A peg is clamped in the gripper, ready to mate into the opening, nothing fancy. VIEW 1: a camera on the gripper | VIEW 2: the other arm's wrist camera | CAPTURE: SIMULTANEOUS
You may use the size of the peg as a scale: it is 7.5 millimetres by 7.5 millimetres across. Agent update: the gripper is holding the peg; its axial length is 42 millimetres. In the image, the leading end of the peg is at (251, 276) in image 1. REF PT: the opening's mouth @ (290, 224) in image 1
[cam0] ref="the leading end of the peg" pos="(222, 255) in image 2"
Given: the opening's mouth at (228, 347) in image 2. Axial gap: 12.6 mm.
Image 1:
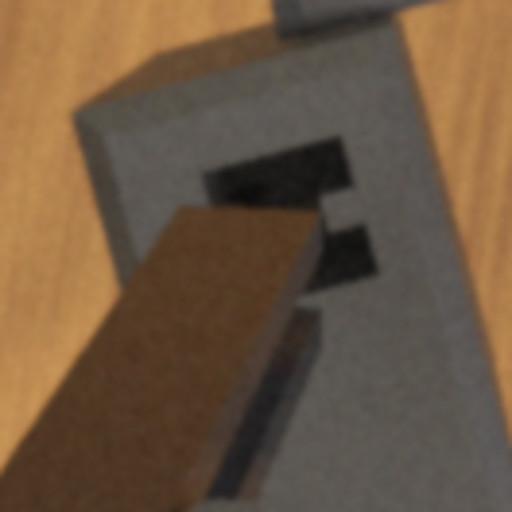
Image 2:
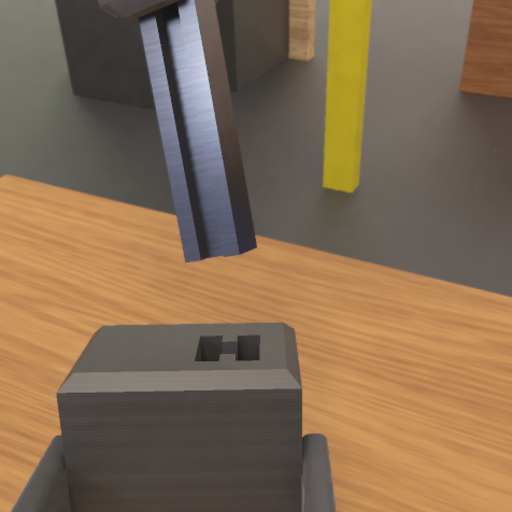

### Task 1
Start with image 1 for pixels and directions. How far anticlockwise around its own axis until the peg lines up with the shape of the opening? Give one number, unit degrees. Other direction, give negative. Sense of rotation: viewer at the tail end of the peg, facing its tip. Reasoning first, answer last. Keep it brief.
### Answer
Across its tip, its midline runs from (181, 273) to (321, 280)
Matched to the opening, that would run from (184, 291) to (318, 261)
So it's rolled about 16° clockwise
=> 16

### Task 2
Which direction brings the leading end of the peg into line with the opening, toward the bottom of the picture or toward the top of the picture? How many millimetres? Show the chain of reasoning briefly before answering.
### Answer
Tip at (251, 276), opening at (290, 224)
Gap along the axis ≈ 12.6 mm
Pushed straight in, it lands at (264, 240)
Its miss has a component of 16.1 px toward the bottom of the picture
Scale that way ≈ 17.19 px/mm
Offset = 16.1 / 17.19 = 0.9 mm
=> up, 0.9 mm

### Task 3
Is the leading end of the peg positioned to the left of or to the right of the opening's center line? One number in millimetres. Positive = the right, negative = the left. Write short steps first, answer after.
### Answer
Tip at (251, 276), opening at (290, 224)
Gap along the axis ≈ 12.6 mm
Pushed straight in, it lands at (264, 240)
Its miss has a component of 25.4 px to the left
Scale that way ≈ 17.24 px/mm
Offset = 25.4 / 17.24 = 1.5 mm
=> -1.5

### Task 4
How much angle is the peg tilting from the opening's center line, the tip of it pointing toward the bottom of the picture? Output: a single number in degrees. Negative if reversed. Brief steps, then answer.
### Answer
Tip at (251, 276)
20 mm back along its center line: (163, 438)
If it were straight, that would be at (223, 352)
The difference has a component of 89.1 px toward the bottom of the picture
At about 22.53 px/mm, that's 89.1 / 22.53 = 4.0 mm
Its tail end leans asin(4.0 / 20) = 12° that way, so its tip points toward the top of the picture
=> -12
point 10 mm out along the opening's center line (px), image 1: (281, 251)
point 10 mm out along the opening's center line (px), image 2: (226, 277)
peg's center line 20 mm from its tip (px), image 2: (194, 102)
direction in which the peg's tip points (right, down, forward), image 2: [0.17, 0.98, 0.13]
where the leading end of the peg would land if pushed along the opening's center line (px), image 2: (225, 342)
